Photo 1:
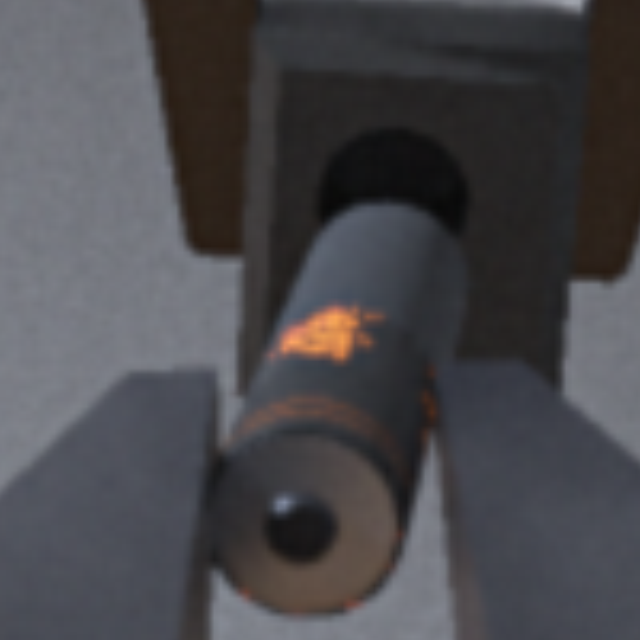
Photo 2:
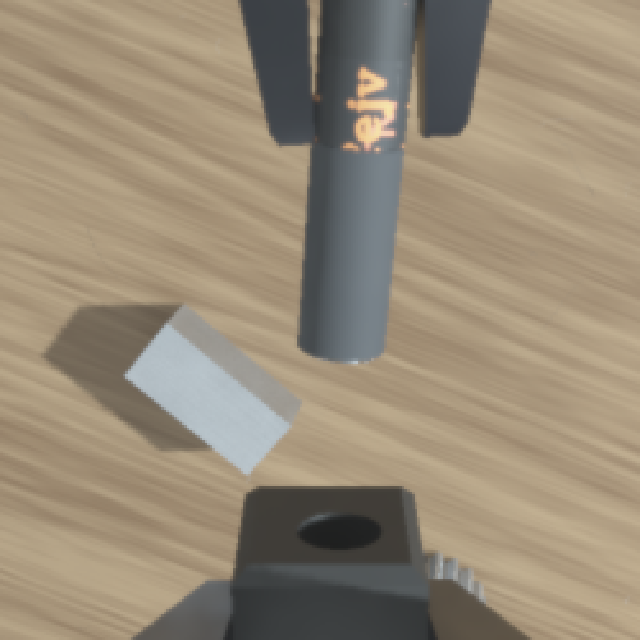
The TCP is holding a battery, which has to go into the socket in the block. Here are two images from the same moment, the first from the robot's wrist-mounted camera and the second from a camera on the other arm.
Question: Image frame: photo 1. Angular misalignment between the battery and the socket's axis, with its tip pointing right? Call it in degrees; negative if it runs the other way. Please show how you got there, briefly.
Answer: Tip at [387, 280]
30 mm back along its center line: [334, 433]
If it were straight, that would be at [378, 437]
The difference has a component of 44.4 px left
At about 18.34 px/mm, that's 44.4 / 18.34 = 2.4 mm
Its rear end leans asin(2.4 / 30) = 5° that way, so its tip points right
So: 5

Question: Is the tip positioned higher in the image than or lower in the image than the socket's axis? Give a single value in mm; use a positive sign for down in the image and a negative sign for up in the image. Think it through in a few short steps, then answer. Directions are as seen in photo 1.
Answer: Tip at [387, 280], socket at [393, 202]
Gap along the axis ≈ 24.7 mm
Pushed straight in, it lands at [393, 183]
Its miss has a component of 19.1 px up in the image
Scale that way ≈ 13.42 px/mm
Offset = 19.1 / 13.42 = 1.4 mm
So: -1.4
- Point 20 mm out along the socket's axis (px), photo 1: [388, 281]
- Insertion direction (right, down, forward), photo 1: [0.04, -0.28, 0.96]
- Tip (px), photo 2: [340, 350]
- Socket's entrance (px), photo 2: [339, 530]
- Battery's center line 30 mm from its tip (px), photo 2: [362, 87]
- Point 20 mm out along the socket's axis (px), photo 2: [339, 384]
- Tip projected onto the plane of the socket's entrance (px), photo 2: [340, 535]

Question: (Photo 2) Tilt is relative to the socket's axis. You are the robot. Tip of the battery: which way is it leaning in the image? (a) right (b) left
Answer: b
